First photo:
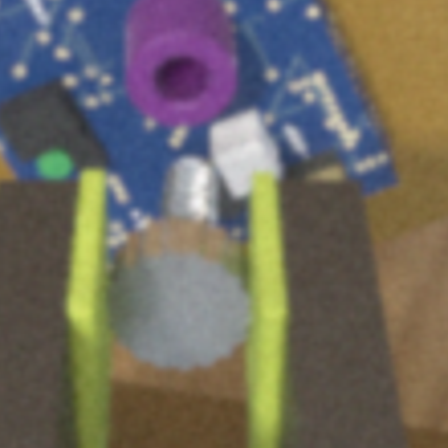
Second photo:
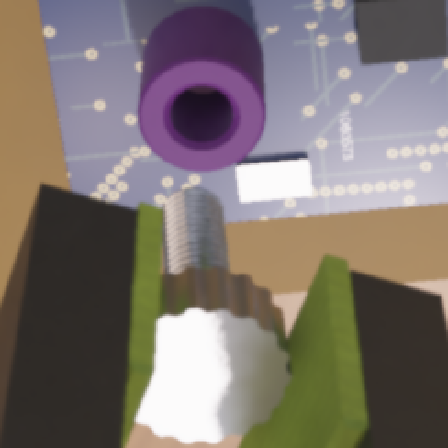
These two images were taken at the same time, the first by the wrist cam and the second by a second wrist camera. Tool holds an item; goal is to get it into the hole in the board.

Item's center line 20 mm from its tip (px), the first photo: [179, 289]
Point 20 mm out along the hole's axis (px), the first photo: [185, 179]

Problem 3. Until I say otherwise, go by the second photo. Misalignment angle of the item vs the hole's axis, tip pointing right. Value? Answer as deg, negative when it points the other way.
-4

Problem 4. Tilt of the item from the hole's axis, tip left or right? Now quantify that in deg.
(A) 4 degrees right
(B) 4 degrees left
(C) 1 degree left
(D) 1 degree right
B

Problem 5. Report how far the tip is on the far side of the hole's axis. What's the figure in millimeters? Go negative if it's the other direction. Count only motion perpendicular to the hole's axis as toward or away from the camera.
0
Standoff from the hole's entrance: 20 mm
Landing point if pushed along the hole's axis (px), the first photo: [187, 82]

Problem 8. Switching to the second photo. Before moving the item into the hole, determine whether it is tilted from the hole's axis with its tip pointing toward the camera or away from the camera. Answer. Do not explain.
Toward
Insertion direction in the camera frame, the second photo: [0.01, -0.49, 0.87]
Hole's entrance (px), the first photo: [181, 82]
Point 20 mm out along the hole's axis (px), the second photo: [198, 213]
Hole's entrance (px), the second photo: [201, 116]
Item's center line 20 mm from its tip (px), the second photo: [202, 348]
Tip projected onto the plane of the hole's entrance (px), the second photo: [195, 114]

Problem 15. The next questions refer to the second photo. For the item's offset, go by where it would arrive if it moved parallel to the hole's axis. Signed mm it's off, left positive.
1 mm
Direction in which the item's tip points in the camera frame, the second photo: [-0.05, -0.56, 0.83]
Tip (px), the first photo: [191, 180]
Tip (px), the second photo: [192, 211]

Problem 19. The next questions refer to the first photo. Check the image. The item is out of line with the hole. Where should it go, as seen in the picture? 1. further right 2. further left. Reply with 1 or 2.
2

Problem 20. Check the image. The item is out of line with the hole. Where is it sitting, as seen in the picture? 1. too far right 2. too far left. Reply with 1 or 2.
1
